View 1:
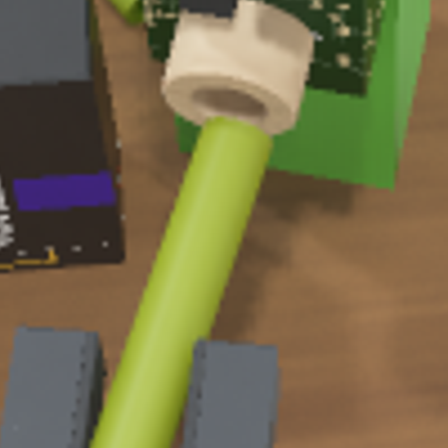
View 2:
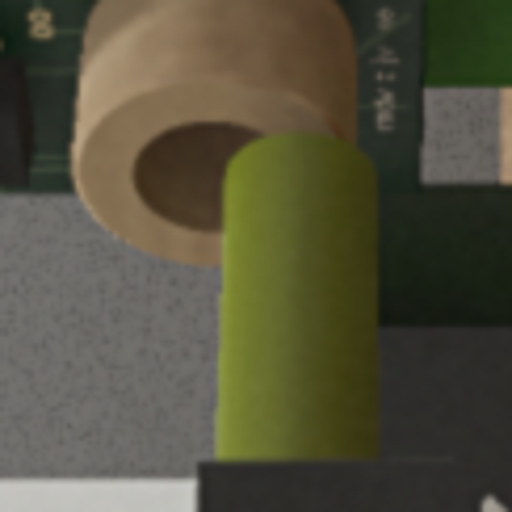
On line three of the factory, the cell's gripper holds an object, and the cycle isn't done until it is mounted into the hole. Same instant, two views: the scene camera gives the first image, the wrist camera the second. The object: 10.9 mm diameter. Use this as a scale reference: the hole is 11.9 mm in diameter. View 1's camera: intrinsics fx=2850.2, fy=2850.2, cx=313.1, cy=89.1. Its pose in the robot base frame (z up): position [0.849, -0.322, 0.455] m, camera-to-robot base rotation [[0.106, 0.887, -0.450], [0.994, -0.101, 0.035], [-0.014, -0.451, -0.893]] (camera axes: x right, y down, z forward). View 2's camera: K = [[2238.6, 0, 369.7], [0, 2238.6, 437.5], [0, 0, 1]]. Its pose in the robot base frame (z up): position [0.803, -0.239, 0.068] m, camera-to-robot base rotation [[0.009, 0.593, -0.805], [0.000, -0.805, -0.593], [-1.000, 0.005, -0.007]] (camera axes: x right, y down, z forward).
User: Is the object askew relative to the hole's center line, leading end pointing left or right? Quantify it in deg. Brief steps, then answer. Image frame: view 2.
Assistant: Leading end at (301, 180)
20 mm back along its center line: (298, 419)
If it were straight, that would be at (298, 404)
The difference has a component of 0.3 px right
At about 15.05 px/mm, that's 0.3 / 15.05 = 0.0 mm
Its tail end leans asin(0.0 / 20) = 0° that way
Answer: 0°
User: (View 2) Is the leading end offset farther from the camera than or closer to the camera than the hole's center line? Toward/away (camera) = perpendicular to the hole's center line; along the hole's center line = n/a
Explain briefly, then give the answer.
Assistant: View 2: leading end at (301, 180), hole at (214, 178)
View 1: leading end at (238, 135), hole at (228, 105)
Let g be the gap along the axis, d the offset away from view 2's camera, and s the offset to the right in view 2
s ≈ 6.2 mm
In view 2 it looks -0.2 mm out along the axis: 0.74 g + 0.68 d - 0.02 s = -0.2
In view 1 it looks 2.4 mm across the axis (right is positive): -1.0 d + 0.09 s = 2.4
Solving: g = 1.6 mm, d = -1.8 mm
Answer: closer
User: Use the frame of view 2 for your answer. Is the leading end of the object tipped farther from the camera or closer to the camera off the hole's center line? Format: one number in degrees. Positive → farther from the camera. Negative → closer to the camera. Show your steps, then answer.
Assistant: If it were straight, the object would be seen about 47° from end-on
It's seen about 53° from end-on
Its tail end leans 53 - 47 = 6° farther from the camera, so its leading end points closer to the camera
Answer: -6
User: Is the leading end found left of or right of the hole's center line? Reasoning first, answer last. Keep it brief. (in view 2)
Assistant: Leading end at (301, 180), hole at (214, 178)
Gap along the axis ≈ 1.5 mm
Pushed straight in, it lands at (301, 164)
Its miss has a component of 86.5 px right
Scale that way ≈ 13.9 px/mm
Offset = 86.5 / 13.9 = 6.2 mm
Answer: right
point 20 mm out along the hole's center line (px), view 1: (199, 227)
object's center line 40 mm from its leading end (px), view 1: (154, 376)
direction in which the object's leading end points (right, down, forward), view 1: [0.29, -0.86, 0.43]
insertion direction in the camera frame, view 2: [-0.01, -0.81, 0.59]
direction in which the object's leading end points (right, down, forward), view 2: [0.00, -0.86, 0.51]
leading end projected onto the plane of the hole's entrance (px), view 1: (240, 126)
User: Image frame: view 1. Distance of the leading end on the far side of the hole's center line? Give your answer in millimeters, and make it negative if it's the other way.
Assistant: 6.0
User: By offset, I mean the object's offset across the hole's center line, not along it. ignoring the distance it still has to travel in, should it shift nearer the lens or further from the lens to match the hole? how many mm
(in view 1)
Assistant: nearer the lens, 6.0 mm
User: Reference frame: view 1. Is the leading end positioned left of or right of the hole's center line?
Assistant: right
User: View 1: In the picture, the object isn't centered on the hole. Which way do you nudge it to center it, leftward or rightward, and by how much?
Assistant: Leftward, 2.4 mm
